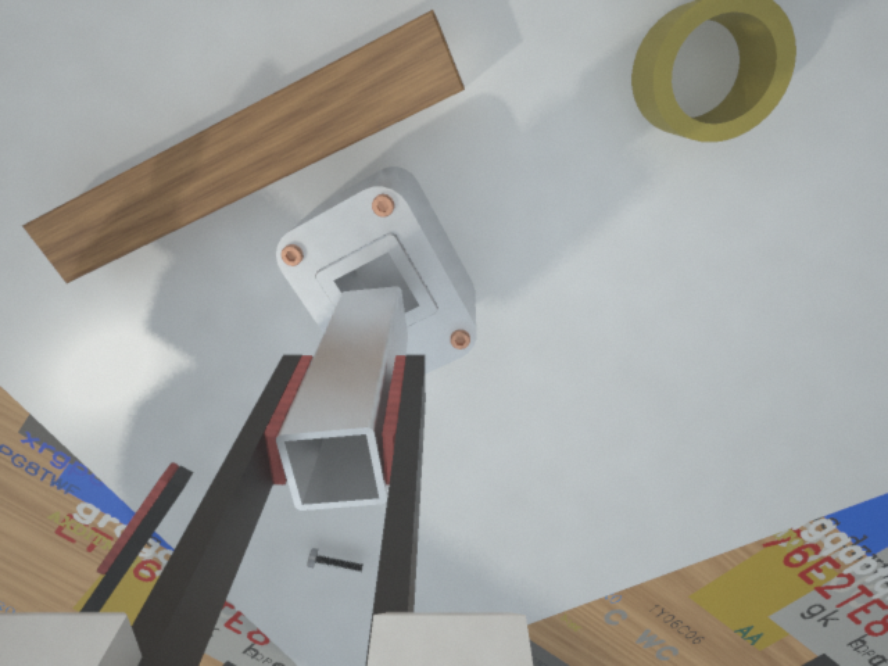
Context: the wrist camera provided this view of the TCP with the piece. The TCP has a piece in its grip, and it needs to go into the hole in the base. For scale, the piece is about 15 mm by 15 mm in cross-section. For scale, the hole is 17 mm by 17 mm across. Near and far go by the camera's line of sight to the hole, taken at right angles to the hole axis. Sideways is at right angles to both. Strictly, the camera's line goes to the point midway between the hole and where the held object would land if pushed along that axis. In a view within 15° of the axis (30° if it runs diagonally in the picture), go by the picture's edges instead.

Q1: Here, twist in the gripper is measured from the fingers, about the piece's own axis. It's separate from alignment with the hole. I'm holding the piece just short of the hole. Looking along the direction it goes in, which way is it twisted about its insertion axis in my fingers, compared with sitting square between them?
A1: Counterclockwise
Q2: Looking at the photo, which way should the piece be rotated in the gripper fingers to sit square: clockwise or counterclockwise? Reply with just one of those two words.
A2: clockwise
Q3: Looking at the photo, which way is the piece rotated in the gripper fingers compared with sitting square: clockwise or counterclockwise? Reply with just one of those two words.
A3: counterclockwise
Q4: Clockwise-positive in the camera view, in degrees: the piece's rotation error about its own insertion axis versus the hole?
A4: 22°
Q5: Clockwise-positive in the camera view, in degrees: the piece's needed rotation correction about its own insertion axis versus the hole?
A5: -22°
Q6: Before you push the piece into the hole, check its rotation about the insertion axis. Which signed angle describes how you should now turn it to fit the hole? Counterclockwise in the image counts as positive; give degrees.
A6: +22°
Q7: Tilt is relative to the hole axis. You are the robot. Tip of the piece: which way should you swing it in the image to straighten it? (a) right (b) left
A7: a
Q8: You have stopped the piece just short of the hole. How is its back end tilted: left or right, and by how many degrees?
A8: Right, 2°
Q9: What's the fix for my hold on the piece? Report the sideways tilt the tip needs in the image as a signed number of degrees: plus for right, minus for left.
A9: 2°
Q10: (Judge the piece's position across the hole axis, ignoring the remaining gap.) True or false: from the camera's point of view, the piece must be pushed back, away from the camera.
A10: False
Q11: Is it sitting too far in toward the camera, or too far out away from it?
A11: Too far out away from it
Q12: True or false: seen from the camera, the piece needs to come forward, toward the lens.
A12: True
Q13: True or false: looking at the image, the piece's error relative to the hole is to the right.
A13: True
